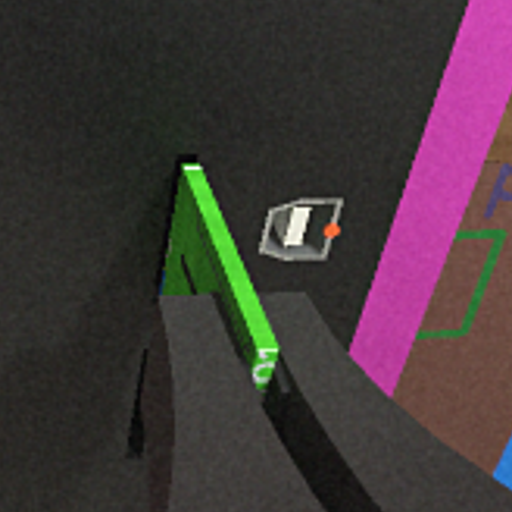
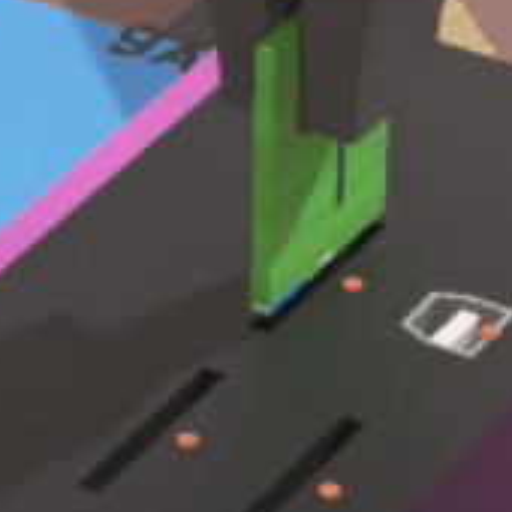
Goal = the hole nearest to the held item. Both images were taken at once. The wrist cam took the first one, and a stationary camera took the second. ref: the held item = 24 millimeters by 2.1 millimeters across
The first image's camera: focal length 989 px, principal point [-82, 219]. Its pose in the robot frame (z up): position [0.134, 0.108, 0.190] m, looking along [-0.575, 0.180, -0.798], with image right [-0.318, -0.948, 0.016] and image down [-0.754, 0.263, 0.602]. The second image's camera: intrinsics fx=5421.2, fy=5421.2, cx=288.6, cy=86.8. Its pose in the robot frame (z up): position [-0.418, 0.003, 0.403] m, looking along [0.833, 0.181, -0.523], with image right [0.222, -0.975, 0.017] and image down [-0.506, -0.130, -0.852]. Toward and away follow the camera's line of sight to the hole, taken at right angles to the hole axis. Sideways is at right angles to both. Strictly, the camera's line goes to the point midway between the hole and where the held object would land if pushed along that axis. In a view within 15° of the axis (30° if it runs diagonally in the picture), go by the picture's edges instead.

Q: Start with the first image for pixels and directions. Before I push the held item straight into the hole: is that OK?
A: Yes. It's lined up and straight, so push it straight in.

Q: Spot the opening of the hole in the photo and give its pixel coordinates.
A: [173, 232]

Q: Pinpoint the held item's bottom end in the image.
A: [176, 241]

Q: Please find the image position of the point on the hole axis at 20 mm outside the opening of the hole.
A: [211, 340]

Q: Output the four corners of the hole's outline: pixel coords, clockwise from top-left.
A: [176, 154], [198, 153], [170, 303], [151, 303]

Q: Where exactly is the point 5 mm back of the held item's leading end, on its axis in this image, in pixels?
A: [185, 266]

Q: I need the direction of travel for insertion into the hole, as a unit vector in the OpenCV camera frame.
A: [-0.02, -0.60, 0.80]

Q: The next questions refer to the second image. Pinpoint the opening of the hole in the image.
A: [318, 274]

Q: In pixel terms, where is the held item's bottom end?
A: [318, 259]

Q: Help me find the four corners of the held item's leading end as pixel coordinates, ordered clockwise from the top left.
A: [251, 310], [367, 204], [384, 210], [269, 316]

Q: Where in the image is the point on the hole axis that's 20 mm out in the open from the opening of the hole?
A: [322, 113]

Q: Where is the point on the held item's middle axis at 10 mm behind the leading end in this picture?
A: [320, 179]

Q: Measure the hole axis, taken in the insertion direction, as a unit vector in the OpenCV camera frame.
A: [-0.02, 0.85, 0.52]

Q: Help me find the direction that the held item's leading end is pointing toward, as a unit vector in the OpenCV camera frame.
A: [-0.02, 0.85, 0.52]

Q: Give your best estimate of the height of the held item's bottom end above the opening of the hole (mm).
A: 1.9 mm

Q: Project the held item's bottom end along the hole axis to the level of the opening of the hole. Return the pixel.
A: [318, 274]

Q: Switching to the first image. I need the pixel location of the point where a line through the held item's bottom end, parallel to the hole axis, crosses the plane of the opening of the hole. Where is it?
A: [173, 232]
